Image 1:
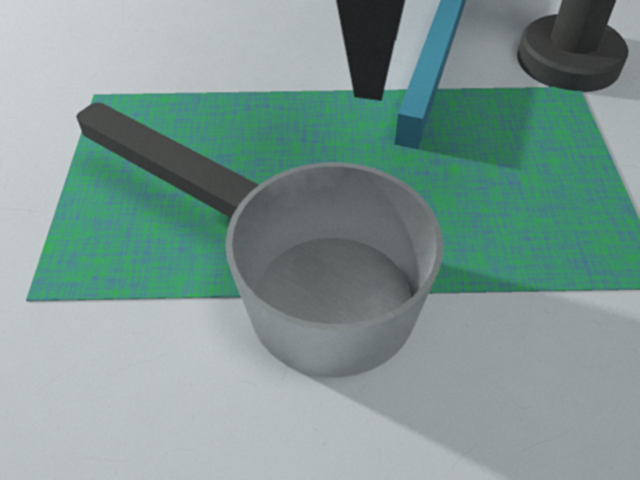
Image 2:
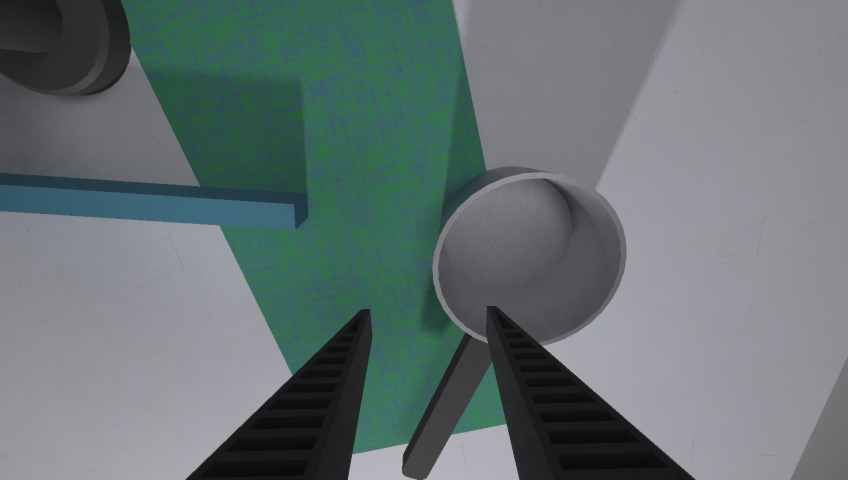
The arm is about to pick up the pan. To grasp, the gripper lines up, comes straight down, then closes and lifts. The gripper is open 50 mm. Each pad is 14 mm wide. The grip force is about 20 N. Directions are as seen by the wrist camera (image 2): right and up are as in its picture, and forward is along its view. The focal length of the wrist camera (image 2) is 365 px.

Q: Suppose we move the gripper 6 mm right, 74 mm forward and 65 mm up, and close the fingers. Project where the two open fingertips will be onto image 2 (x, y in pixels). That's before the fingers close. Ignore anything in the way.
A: (397, 195) and (475, 193)

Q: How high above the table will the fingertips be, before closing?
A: 42 mm

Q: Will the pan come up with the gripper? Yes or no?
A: No
